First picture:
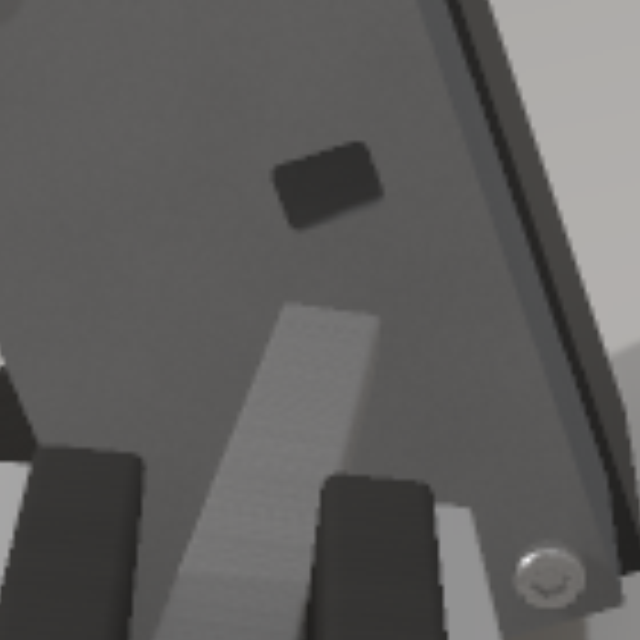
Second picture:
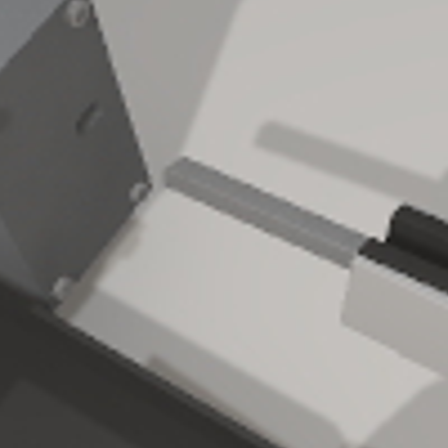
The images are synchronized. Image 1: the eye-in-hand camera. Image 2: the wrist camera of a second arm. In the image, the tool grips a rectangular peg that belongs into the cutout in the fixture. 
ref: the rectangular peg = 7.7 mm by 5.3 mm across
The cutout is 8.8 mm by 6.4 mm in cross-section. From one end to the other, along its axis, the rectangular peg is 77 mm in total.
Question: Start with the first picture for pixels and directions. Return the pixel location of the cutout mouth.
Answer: (328, 186)

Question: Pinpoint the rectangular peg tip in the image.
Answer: (328, 341)

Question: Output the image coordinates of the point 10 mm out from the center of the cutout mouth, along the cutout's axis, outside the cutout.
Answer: (323, 228)

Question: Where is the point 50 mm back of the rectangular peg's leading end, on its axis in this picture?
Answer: (249, 588)

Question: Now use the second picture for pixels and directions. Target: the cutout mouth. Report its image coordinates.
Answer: (88, 119)

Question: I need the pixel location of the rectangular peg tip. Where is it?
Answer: (174, 171)

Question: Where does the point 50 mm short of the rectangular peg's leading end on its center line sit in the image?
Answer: (350, 249)

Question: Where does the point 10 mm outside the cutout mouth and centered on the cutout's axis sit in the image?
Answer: (121, 135)

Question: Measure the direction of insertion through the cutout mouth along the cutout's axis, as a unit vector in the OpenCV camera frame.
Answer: [-0.85, -0.43, 0.29]

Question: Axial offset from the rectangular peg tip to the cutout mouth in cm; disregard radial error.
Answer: 2.51 cm

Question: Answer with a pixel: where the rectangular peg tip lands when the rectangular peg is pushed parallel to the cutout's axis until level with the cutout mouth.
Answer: (91, 128)

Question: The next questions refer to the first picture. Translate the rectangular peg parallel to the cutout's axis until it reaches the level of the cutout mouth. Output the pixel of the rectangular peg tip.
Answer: (340, 226)

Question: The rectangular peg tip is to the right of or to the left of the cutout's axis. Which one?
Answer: Right

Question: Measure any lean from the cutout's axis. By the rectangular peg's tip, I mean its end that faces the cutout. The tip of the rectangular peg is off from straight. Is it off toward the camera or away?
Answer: away

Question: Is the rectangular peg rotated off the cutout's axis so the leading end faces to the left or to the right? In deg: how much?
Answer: Right, 4°

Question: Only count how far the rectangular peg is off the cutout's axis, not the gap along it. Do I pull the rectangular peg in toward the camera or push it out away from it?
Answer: Pull it in toward the camera, 3.5 mm.

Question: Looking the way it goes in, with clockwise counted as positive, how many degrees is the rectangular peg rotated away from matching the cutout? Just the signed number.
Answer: +26

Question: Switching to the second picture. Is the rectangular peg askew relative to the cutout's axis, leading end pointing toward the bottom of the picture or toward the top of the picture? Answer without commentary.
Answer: Down

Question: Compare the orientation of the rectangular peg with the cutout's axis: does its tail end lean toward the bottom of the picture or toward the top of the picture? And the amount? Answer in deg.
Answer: Up, 3°

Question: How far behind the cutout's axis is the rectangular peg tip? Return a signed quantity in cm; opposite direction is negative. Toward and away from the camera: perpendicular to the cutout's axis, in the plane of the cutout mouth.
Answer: 0.33

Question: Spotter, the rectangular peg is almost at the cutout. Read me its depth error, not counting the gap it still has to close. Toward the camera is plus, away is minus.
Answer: -3.3 mm
